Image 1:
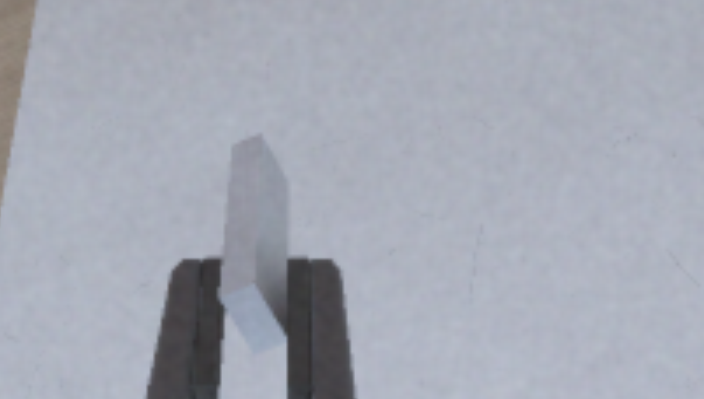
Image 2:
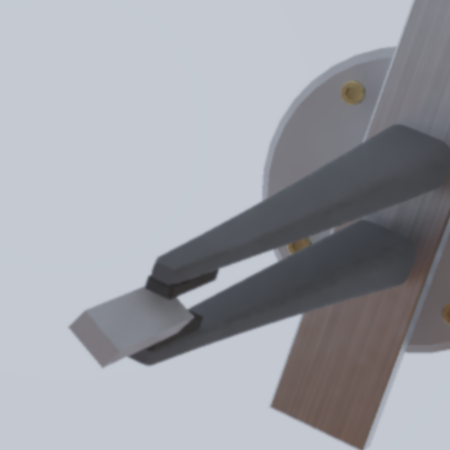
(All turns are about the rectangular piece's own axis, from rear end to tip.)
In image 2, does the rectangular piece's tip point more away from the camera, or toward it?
Toward
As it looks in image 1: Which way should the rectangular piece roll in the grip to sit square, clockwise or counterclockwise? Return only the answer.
Clockwise
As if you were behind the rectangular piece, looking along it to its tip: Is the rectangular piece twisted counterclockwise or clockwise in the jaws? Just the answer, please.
Counterclockwise
